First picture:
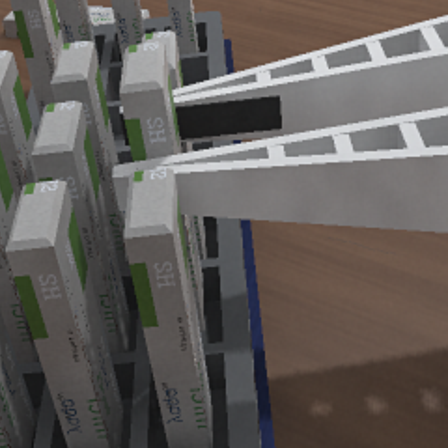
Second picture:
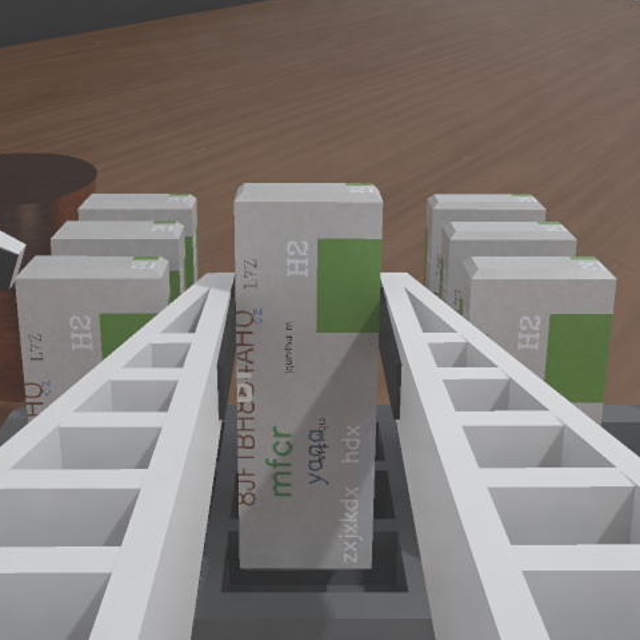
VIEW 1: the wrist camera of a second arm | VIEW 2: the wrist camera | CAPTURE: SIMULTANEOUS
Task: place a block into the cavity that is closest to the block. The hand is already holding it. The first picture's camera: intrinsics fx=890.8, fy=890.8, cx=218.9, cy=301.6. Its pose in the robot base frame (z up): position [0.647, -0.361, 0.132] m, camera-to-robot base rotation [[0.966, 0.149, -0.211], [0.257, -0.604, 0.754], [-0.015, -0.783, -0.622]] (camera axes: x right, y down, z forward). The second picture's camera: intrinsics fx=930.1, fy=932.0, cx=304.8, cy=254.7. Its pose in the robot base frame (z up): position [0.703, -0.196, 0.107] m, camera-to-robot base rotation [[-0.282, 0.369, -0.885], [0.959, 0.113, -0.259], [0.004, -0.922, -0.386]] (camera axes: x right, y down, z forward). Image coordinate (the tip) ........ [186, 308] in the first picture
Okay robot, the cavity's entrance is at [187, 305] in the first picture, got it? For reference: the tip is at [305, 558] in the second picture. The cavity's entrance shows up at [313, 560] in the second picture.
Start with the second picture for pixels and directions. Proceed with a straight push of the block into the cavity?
Yes. It's lined up and straight, so slide it straight in.
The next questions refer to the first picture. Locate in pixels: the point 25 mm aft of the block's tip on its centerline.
[168, 205]
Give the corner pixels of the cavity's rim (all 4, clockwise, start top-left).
[154, 273], [219, 266], [223, 342], [151, 349]
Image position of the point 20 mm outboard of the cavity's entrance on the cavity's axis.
[173, 225]
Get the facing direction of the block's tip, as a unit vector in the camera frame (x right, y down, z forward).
[0.12, 0.78, 0.62]
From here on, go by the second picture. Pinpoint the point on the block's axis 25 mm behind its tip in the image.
[306, 397]
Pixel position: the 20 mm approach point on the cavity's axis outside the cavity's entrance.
[314, 432]
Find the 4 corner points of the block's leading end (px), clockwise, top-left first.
[249, 548], [361, 548], [363, 570], [247, 569]
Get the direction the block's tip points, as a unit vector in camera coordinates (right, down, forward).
[-0.01, 0.96, 0.29]
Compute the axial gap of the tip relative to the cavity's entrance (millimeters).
0.2
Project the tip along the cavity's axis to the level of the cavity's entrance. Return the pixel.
[305, 560]
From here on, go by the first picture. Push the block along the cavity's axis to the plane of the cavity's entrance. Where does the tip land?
[187, 309]
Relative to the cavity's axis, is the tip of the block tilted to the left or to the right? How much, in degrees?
0°
